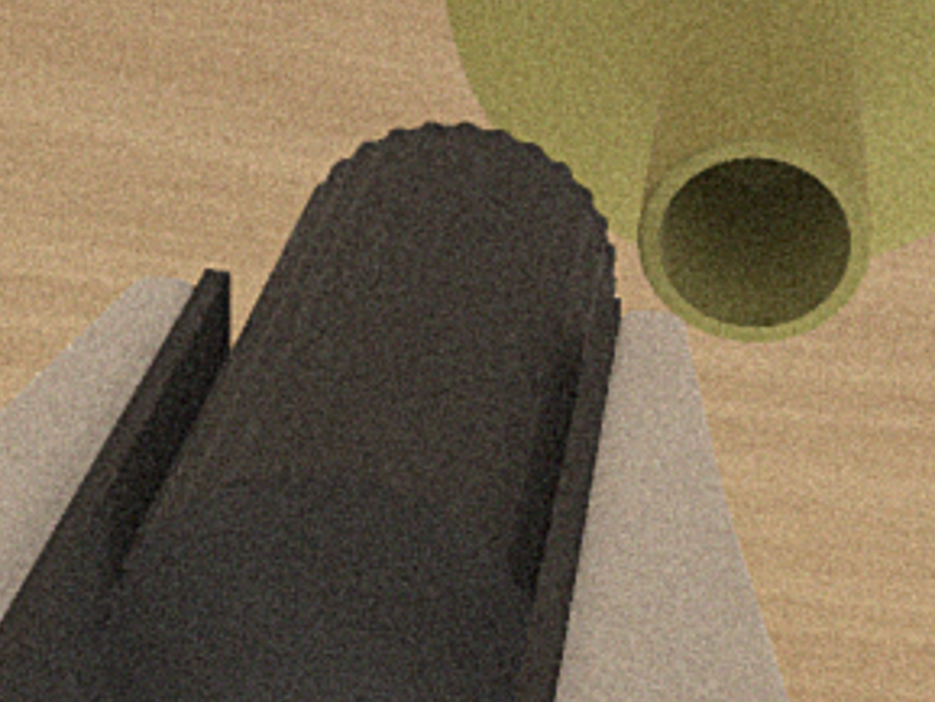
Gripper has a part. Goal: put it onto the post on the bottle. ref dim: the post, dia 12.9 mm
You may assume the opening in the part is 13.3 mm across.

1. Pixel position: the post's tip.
[754, 243]
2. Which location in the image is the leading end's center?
[456, 266]
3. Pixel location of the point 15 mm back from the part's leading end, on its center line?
[395, 448]
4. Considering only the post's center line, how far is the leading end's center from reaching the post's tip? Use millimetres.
4 mm
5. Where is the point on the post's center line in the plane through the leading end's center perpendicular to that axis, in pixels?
[752, 281]
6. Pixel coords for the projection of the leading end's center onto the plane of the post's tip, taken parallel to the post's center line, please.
[469, 228]
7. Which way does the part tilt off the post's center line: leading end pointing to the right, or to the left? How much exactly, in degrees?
0°
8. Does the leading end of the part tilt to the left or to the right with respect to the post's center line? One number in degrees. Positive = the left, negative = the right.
0
